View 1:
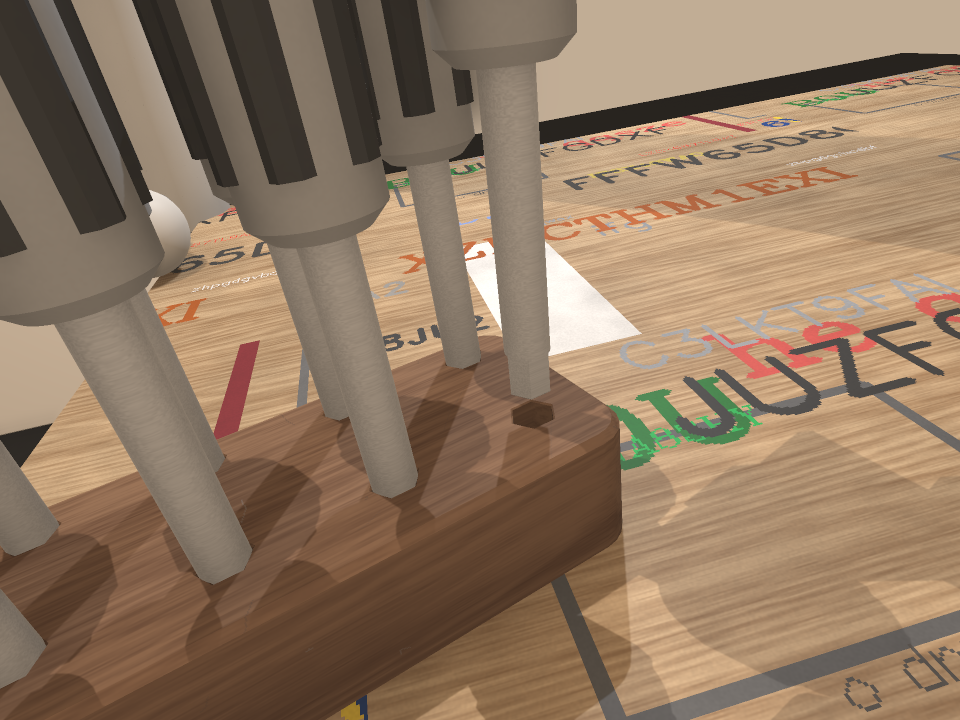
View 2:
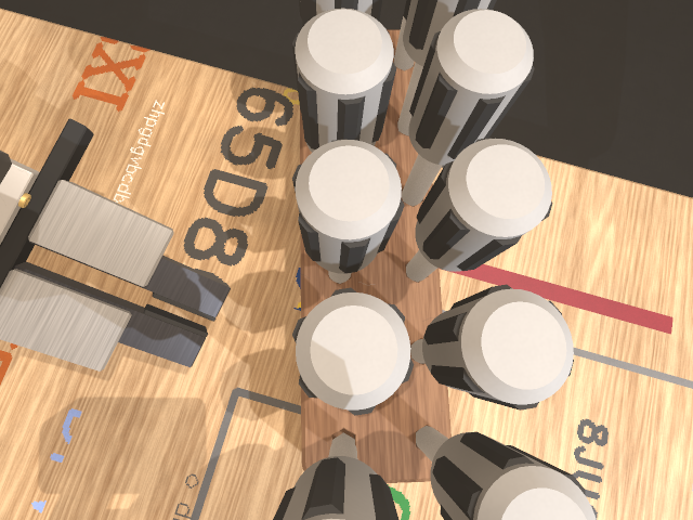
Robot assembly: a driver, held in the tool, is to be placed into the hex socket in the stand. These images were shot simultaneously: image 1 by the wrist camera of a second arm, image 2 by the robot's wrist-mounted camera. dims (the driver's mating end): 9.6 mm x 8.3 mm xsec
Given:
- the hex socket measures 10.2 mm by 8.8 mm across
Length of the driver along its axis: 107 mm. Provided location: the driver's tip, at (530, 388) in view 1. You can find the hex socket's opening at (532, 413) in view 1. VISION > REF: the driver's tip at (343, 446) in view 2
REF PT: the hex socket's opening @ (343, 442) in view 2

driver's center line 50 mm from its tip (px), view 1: (511, 149)
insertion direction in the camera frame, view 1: [0.14, 0.85, 0.50]
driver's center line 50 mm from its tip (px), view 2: (341, 487)
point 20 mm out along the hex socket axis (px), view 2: (345, 453)
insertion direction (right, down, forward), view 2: [-0.03, 0.22, 0.98]
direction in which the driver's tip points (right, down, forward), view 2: [0.01, 0.20, 0.98]
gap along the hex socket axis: 7 mm
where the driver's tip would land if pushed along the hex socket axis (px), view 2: (343, 442)
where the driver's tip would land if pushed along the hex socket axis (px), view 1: (533, 414)
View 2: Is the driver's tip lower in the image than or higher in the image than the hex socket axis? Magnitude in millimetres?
0 mm
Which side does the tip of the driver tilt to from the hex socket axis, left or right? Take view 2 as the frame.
right
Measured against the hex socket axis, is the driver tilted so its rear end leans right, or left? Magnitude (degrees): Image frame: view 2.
left, 2°
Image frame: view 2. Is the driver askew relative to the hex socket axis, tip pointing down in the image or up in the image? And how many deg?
up, 1°
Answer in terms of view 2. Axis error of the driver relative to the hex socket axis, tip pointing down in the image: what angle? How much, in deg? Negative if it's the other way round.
-1
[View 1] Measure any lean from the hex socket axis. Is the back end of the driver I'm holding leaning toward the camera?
Yes.
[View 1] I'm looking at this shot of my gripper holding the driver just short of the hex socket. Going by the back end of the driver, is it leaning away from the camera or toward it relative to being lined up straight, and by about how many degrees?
Toward the camera, 2°
